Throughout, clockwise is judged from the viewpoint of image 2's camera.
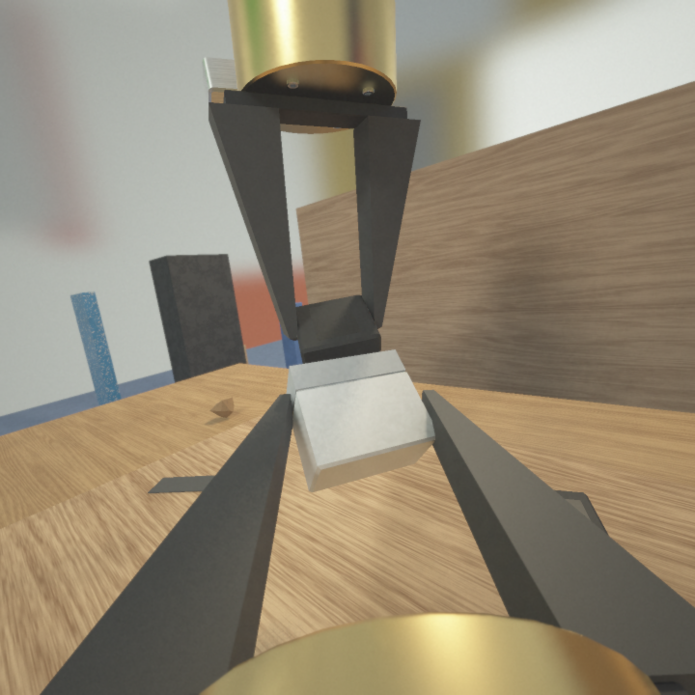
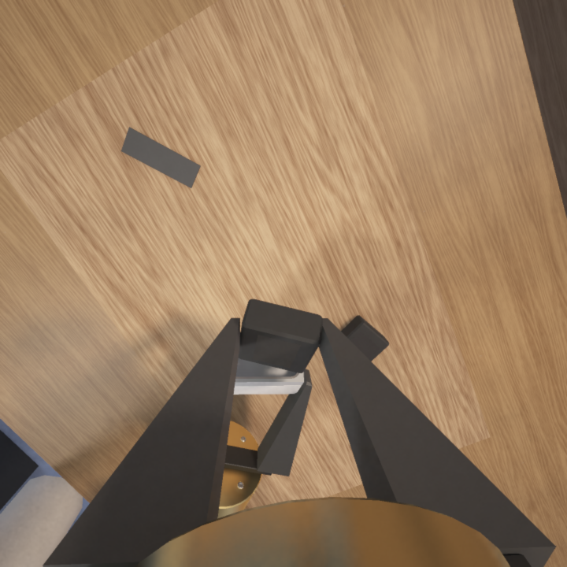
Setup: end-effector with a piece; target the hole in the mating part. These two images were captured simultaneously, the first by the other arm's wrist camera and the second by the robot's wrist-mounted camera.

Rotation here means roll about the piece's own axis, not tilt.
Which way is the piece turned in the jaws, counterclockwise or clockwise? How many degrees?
Clockwise, 11°
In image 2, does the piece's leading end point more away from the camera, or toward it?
Away
